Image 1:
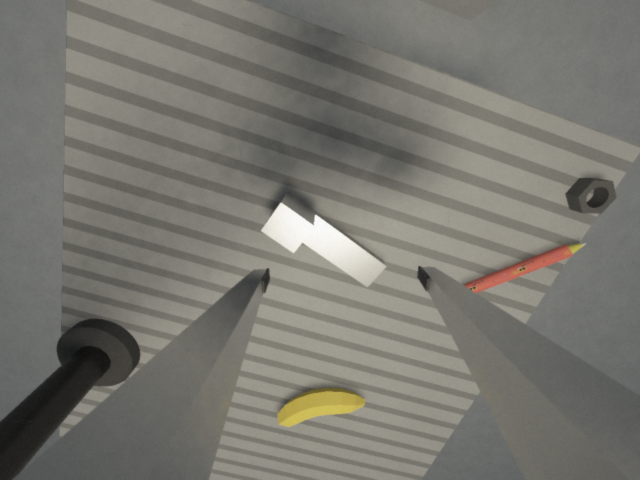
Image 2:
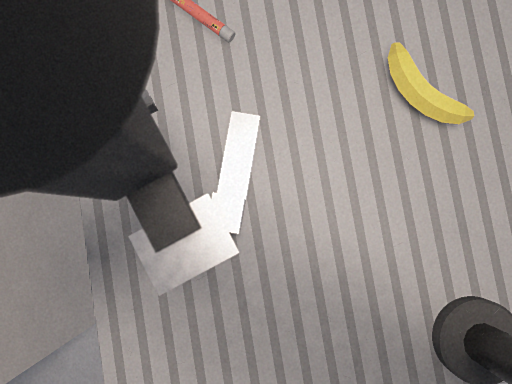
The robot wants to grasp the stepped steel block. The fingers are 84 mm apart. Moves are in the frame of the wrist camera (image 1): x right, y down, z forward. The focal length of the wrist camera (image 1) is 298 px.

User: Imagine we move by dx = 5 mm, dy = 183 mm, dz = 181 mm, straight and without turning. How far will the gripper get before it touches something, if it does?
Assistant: All the way

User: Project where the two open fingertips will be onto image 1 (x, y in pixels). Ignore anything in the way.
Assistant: (299, 411) and (371, 411)

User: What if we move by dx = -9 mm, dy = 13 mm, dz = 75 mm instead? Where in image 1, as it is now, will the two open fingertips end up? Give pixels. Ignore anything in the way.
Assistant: (273, 279) and (375, 277)

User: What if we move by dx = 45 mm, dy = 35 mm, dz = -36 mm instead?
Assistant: (355, 361) and (544, 359)

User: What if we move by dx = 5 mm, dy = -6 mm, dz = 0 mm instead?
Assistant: (278, 262) and (426, 260)

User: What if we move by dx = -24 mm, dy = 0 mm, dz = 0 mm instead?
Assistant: (228, 273) and (375, 271)

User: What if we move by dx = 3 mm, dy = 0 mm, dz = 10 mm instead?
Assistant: (276, 271) and (416, 269)

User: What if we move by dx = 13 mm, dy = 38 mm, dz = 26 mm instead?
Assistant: (296, 327) and (424, 325)

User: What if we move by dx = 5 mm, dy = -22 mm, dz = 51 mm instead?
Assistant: (288, 236) and (401, 234)

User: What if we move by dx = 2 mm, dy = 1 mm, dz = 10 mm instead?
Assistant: (275, 273) and (414, 270)
